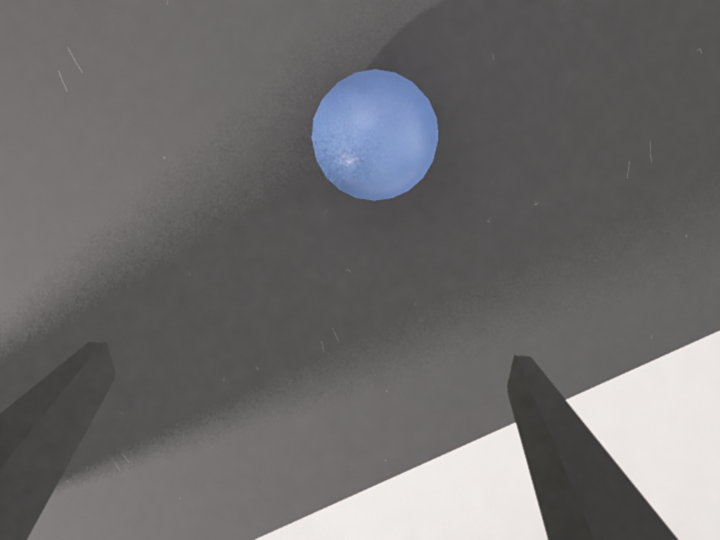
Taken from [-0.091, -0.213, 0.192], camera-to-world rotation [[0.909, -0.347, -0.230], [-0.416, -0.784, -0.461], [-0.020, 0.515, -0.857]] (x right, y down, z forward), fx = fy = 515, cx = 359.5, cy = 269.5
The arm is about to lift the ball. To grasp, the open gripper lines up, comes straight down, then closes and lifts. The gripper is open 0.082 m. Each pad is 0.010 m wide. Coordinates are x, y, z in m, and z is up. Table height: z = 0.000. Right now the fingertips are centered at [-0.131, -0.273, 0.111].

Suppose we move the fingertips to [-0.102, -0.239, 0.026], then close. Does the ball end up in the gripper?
No

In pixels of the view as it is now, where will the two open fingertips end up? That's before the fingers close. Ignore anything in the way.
[238, 64] and [507, 72]

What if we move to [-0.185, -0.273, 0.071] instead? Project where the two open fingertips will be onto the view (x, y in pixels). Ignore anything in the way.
[26, 322] and [302, 331]

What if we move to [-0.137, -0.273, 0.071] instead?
[157, 267] and [454, 276]
